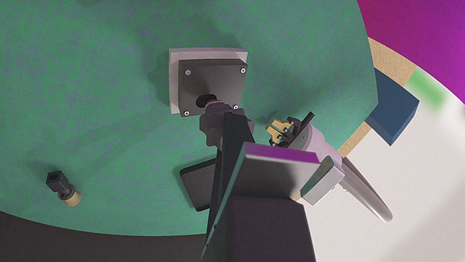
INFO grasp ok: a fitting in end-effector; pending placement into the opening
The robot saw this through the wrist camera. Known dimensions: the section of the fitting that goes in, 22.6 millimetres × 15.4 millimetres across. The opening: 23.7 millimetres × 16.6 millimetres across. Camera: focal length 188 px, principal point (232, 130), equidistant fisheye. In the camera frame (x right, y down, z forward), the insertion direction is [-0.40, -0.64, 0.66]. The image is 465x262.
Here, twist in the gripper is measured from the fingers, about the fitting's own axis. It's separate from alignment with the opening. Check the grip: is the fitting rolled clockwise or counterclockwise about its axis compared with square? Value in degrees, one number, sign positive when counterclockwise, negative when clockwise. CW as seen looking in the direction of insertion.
+6.3
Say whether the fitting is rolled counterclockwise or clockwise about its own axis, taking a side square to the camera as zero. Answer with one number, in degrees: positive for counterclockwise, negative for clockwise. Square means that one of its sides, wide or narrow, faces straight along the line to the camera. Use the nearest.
-29.4
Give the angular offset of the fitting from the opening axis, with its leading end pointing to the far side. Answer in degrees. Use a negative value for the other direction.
+1.3
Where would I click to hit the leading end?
(211, 102)
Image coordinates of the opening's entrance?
(206, 101)
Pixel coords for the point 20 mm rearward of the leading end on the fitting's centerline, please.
(218, 113)
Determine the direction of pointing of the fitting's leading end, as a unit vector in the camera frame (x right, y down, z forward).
[-0.40, -0.62, 0.67]
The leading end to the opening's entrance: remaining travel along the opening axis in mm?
5 mm
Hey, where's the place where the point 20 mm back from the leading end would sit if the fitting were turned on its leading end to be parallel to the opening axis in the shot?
(218, 113)
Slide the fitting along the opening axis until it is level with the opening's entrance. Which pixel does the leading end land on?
(210, 100)
